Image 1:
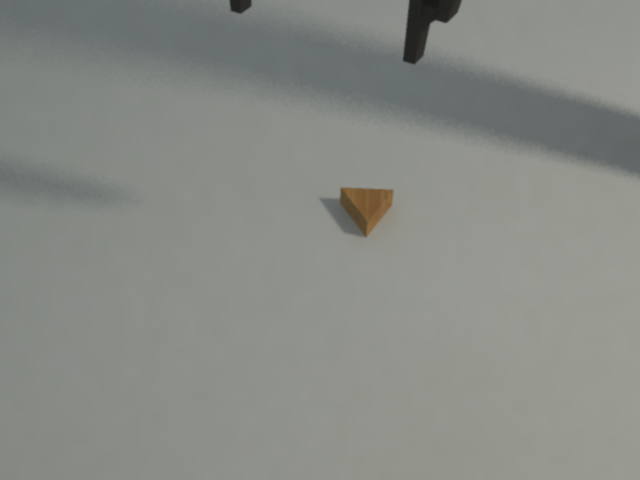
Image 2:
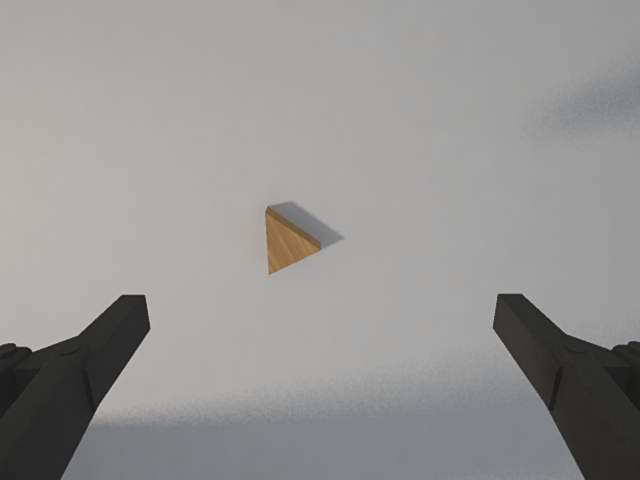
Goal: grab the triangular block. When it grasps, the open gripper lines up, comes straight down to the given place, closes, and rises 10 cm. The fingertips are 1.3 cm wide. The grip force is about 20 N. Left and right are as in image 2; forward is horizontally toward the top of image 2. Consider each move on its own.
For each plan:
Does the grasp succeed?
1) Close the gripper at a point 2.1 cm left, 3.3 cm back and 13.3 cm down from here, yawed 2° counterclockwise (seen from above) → No
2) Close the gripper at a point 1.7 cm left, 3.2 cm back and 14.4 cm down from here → Yes
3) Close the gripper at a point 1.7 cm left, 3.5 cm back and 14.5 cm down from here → Yes
